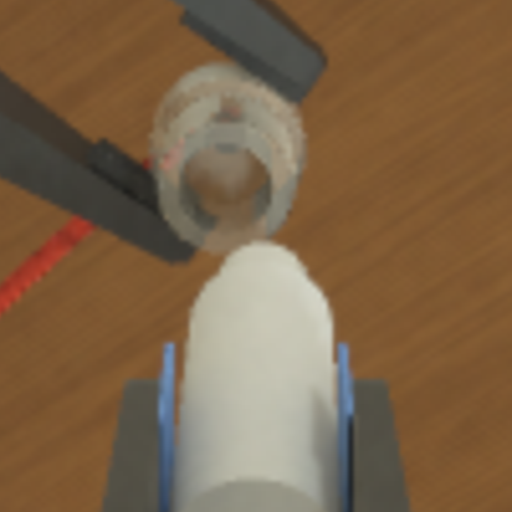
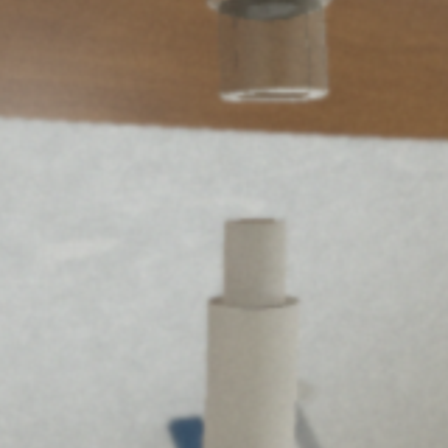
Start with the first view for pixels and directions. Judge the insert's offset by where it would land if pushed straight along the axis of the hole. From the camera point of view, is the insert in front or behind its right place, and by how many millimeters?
Behind, 5.0 mm

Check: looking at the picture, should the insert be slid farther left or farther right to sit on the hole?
Farther left

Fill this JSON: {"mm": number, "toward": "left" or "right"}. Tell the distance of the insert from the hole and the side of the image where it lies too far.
{"mm": 4.3, "toward": "right"}
